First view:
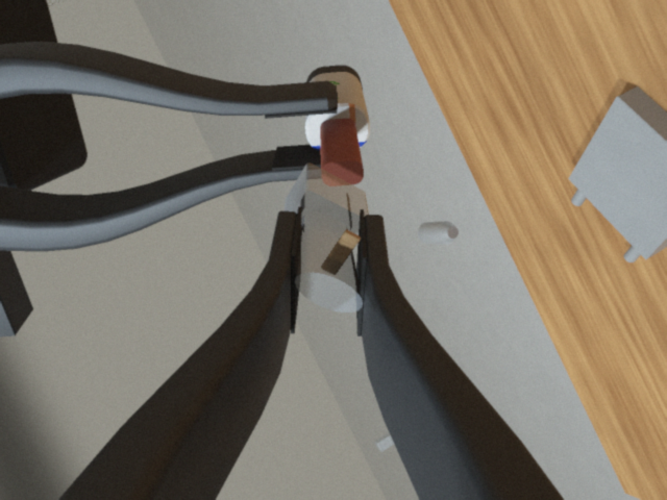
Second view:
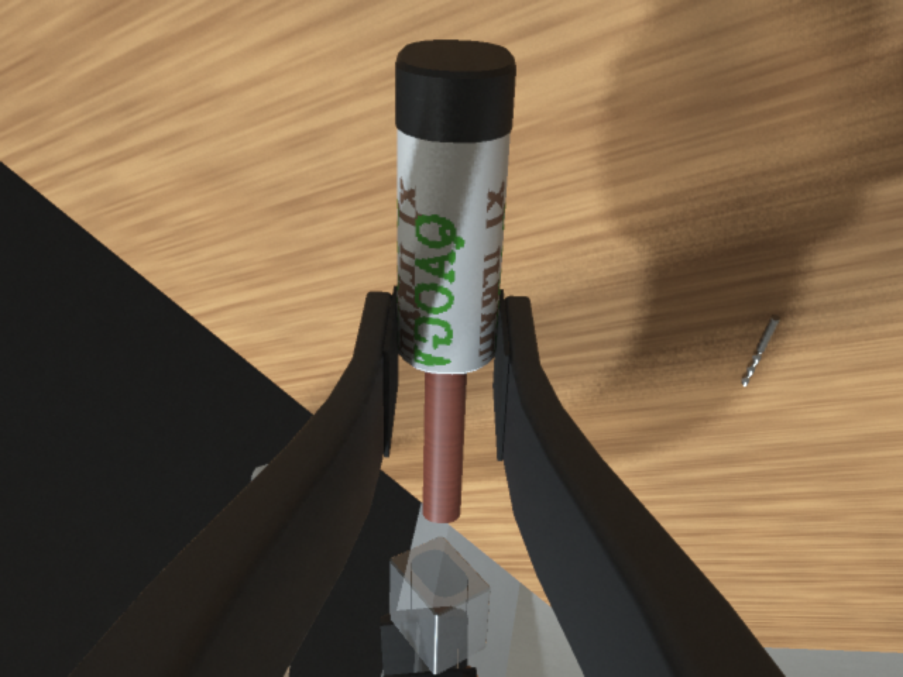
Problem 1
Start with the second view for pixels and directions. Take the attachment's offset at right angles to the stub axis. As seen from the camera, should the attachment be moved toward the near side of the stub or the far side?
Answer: far
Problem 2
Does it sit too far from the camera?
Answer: No.
